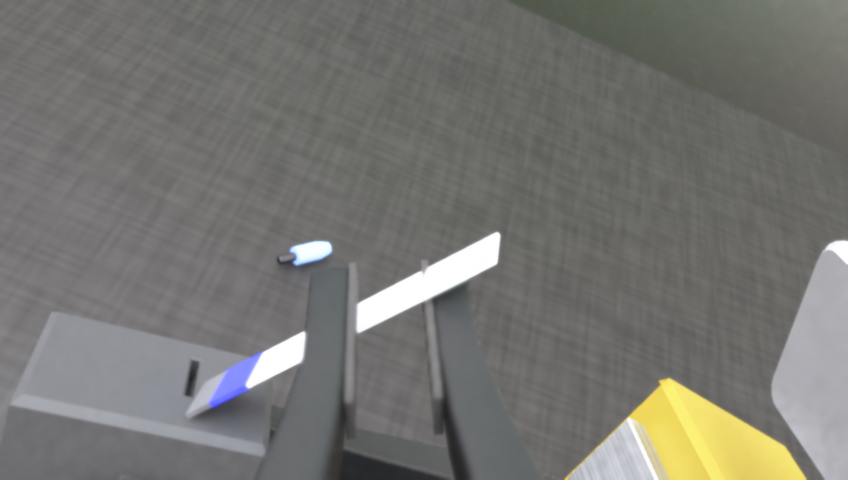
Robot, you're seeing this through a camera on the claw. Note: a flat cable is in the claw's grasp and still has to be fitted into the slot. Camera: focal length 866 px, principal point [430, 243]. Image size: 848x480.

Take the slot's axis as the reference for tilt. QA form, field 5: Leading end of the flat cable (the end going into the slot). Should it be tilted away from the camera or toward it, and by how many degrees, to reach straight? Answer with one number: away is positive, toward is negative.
-7°
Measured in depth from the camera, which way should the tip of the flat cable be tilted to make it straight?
Toward the camera
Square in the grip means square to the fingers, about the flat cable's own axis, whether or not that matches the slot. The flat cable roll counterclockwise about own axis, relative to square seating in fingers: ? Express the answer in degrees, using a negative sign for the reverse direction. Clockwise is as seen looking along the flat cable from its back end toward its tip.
-19
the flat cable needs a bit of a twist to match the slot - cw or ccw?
ccw
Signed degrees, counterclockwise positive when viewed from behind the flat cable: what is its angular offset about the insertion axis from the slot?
-14
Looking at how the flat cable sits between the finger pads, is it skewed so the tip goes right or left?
left
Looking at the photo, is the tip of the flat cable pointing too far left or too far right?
It's pointing too far left.
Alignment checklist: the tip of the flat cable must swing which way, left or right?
right
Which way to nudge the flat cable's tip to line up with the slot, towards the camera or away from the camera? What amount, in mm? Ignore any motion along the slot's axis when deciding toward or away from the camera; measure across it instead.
4.9 mm away
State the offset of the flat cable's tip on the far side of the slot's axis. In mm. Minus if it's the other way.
-4.9
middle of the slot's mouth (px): [193, 376]
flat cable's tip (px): [196, 399]
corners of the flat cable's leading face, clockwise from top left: [205, 382], [208, 385], [188, 418], [184, 415]
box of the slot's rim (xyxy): [185, 358, 200, 396]
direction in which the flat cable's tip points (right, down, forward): [-0.84, 0.44, 0.32]
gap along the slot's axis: 0.5 mm
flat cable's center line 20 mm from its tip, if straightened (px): [239, 276]
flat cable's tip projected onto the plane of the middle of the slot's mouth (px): [195, 402]
